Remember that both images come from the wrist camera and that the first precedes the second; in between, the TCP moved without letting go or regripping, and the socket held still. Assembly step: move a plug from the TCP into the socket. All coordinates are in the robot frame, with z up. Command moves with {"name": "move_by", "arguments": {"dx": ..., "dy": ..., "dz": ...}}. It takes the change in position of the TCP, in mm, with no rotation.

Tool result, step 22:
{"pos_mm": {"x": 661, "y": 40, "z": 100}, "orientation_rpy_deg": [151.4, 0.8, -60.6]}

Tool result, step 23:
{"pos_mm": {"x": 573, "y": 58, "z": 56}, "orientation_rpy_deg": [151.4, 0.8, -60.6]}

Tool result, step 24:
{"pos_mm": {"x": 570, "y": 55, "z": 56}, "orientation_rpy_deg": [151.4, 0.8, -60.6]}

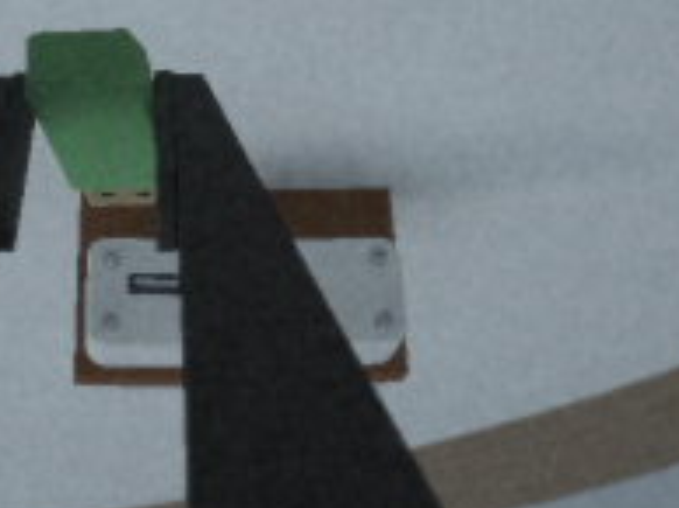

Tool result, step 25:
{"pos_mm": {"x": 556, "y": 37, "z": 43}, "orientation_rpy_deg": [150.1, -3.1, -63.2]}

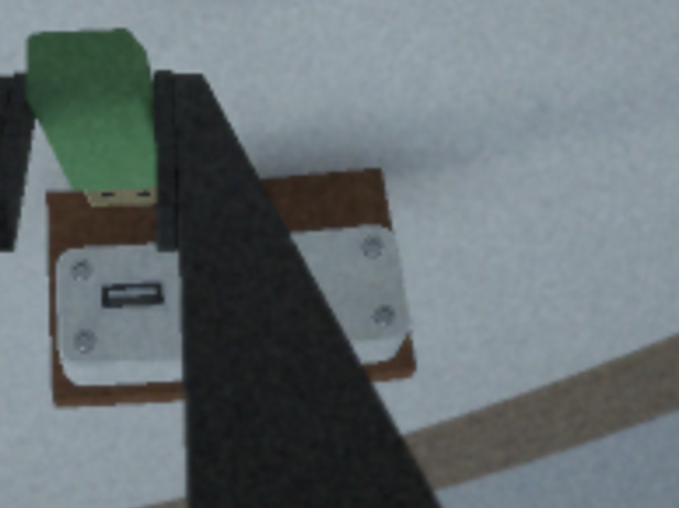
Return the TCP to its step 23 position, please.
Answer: {"name": "move_by", "arguments": {"dx": 17, "dy": 21, "dz": 13}}
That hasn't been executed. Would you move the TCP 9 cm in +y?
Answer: {"name": "move_by", "arguments": {"dx": 0, "dy": 90, "dz": 0}}
